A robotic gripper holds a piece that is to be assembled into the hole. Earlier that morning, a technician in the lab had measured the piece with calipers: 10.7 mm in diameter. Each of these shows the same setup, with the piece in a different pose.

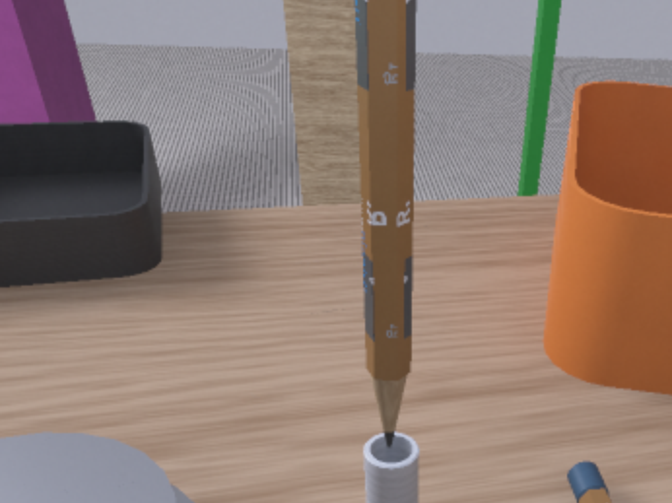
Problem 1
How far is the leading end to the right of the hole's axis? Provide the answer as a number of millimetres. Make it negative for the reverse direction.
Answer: -0.6
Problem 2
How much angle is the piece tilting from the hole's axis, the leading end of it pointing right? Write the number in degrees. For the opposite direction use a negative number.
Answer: 0
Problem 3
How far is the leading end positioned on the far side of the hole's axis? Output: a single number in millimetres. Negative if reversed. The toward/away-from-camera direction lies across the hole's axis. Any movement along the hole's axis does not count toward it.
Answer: -2.6
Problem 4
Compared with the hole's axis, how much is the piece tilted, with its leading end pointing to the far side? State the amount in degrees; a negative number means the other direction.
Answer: -3
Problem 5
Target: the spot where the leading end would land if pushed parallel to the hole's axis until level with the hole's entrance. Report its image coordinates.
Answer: x=389, y=455

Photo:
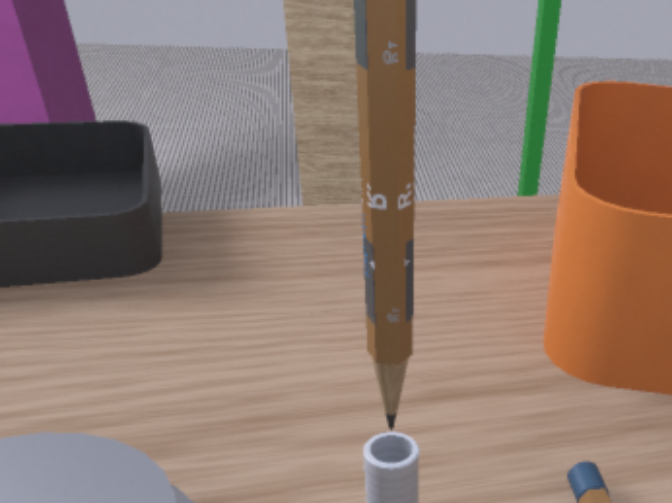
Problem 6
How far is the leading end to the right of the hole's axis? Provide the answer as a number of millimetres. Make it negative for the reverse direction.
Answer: 0.0
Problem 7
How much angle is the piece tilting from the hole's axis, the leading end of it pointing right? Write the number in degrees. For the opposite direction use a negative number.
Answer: 0
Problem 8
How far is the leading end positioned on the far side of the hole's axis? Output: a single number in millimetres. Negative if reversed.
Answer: 0.0
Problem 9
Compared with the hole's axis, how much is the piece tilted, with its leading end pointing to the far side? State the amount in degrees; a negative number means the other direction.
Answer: 0
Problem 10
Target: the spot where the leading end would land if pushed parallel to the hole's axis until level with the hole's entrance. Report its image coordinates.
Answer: x=391, y=448

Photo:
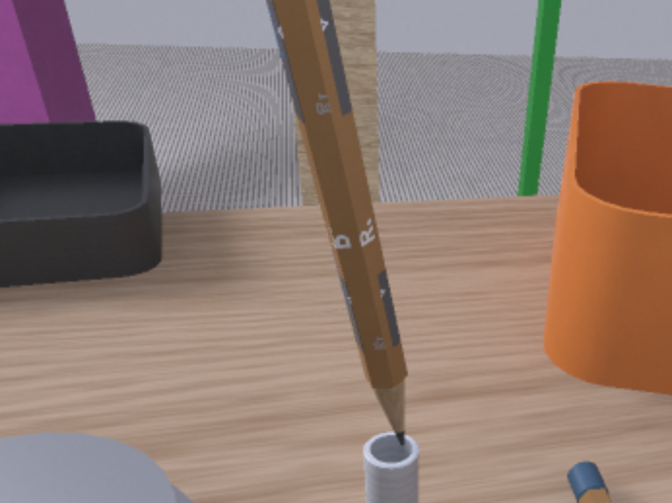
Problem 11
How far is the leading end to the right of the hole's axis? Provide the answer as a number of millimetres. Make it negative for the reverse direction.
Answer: 3.0
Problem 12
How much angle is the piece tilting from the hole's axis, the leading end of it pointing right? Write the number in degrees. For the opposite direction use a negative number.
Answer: 10
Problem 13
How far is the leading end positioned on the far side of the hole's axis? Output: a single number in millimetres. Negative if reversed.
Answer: 1.5
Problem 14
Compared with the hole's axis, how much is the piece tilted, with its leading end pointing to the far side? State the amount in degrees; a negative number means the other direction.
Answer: 2
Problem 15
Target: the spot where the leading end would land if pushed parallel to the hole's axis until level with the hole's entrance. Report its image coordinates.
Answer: x=402, y=445

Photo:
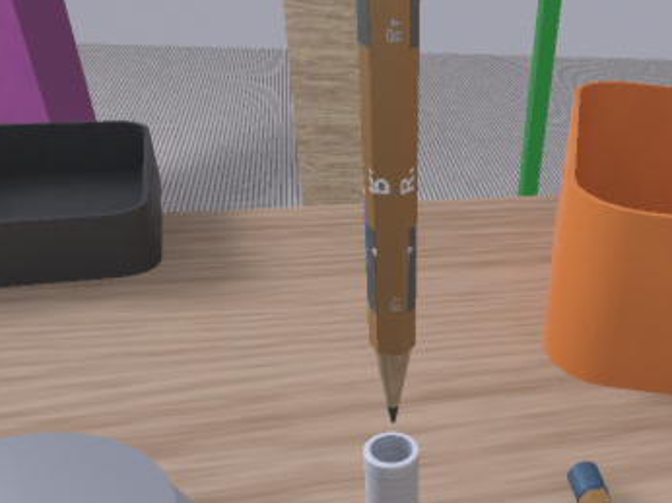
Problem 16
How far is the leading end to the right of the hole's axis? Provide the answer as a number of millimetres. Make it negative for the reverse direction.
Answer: 0.5
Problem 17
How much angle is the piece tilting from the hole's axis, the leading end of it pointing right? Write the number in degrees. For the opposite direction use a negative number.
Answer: 0
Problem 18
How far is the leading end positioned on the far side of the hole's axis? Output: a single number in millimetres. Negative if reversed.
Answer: -1.9
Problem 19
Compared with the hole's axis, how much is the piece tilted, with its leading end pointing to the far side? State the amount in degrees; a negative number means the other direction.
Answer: 0
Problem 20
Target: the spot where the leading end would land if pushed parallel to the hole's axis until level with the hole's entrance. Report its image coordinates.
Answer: x=393, y=453

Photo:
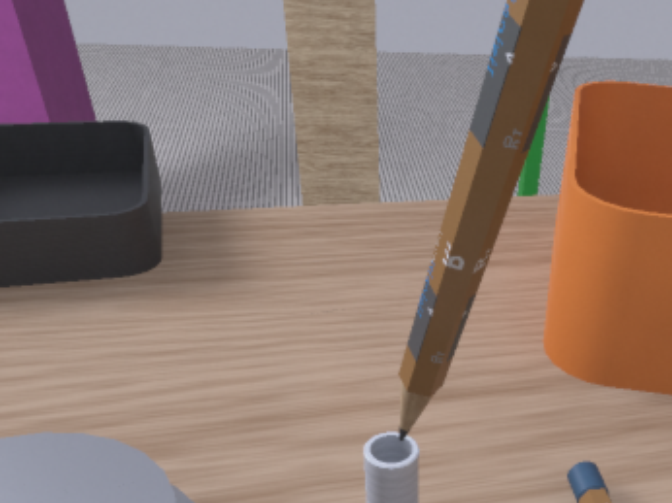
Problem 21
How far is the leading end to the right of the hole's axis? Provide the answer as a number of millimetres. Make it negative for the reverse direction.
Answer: 2.5
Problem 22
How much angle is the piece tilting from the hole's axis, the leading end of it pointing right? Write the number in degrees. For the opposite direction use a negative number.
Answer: -11
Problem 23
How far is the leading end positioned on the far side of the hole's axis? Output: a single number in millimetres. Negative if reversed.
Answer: -1.1
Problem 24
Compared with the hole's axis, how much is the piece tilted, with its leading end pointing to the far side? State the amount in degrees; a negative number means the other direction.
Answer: 12
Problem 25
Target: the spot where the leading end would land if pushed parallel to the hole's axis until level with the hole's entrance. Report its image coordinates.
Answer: x=401, y=451

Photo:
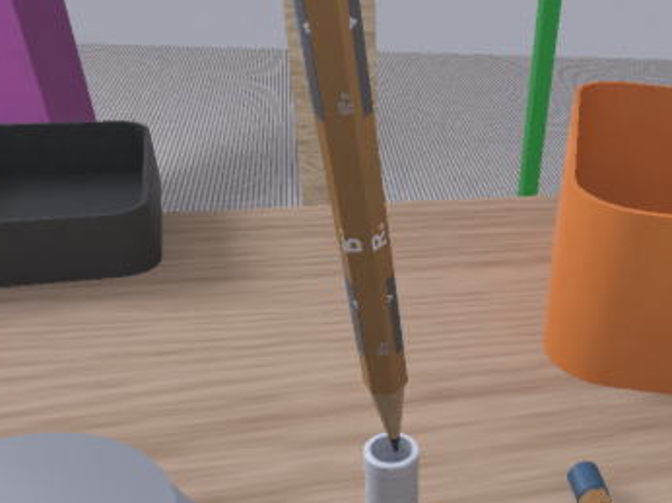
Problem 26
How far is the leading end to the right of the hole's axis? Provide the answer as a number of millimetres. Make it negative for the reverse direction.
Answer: 1.3
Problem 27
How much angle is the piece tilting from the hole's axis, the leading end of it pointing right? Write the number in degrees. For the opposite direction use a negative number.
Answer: 6
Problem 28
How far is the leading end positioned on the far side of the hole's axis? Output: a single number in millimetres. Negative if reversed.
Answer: -2.1
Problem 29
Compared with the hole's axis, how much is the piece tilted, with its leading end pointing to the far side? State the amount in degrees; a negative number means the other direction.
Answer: 3
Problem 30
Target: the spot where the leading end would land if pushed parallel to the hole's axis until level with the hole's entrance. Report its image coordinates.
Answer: x=396, y=453
